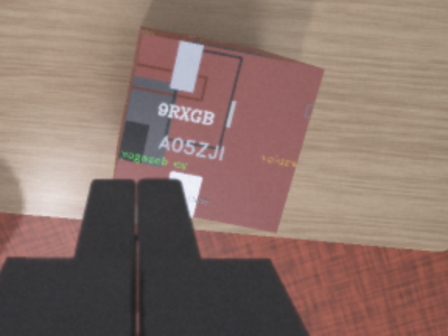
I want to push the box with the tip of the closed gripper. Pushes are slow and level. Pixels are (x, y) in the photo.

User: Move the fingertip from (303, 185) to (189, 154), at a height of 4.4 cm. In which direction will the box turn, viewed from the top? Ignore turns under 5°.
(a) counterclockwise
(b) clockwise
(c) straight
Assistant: b
